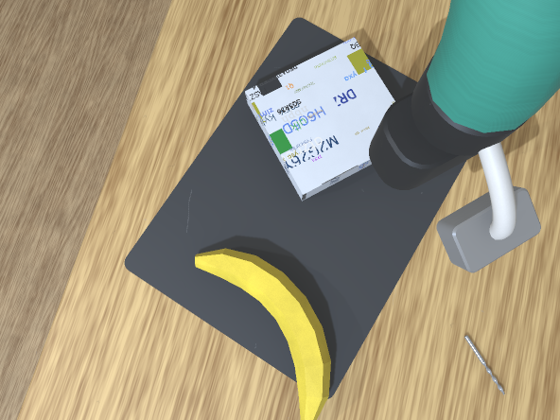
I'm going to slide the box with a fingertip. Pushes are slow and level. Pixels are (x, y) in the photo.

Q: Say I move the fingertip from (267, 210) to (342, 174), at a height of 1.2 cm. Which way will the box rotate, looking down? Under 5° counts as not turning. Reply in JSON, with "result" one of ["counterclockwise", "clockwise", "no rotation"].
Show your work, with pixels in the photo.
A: In the photo, it goes mostly right.
The center of mass is at (328, 118).
The push's line passes below the center of mass.
Pushing right, below the center of mass, turns it counterclockwise.
Answer: {"result": "counterclockwise"}
